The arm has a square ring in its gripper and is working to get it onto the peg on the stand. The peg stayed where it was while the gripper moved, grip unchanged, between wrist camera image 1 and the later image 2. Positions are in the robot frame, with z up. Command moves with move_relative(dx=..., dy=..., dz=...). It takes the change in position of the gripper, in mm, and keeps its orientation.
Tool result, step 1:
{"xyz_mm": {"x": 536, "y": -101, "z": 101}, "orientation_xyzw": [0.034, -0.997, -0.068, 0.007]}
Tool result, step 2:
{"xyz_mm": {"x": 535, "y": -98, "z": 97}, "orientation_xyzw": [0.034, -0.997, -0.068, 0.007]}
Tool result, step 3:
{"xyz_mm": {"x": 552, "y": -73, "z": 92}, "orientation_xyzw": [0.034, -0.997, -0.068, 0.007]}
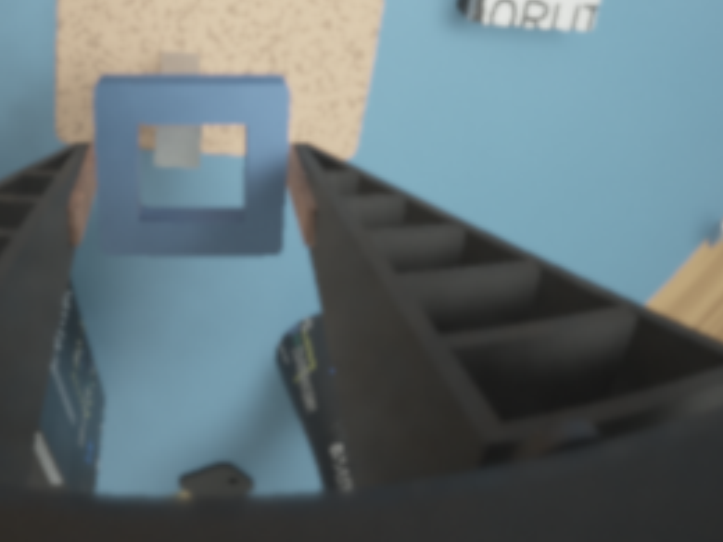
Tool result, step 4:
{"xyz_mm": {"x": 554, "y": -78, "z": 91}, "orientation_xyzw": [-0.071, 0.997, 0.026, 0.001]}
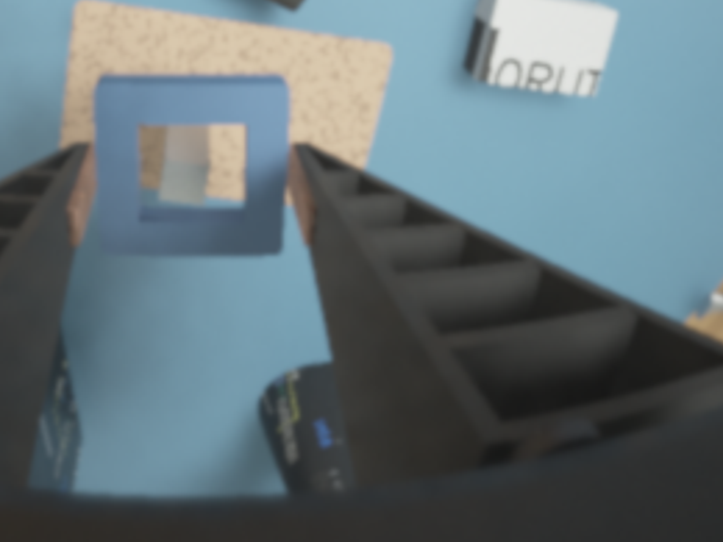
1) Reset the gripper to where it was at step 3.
move_relative(dx=-2, dy=5, dz=1)
